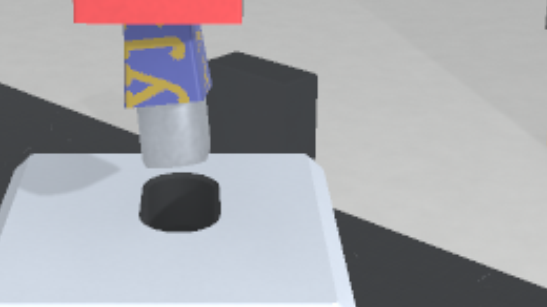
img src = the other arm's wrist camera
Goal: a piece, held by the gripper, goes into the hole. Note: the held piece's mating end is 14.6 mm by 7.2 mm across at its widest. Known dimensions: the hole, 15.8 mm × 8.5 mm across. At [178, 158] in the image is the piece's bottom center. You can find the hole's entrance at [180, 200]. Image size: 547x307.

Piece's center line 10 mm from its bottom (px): [168, 70]
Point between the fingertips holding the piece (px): [168, 18]
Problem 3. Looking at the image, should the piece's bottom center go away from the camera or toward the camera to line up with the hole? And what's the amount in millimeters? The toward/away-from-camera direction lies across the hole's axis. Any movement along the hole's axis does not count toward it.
Away, 5.2 mm
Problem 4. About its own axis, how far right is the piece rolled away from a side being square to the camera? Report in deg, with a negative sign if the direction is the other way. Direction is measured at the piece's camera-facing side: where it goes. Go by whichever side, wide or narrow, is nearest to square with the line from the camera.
-5.1
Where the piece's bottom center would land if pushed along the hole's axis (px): [178, 219]
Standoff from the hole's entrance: 7.7 mm
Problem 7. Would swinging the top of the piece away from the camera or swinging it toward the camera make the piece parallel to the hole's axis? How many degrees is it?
Toward, 15.1°
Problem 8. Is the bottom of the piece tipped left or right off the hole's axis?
Right
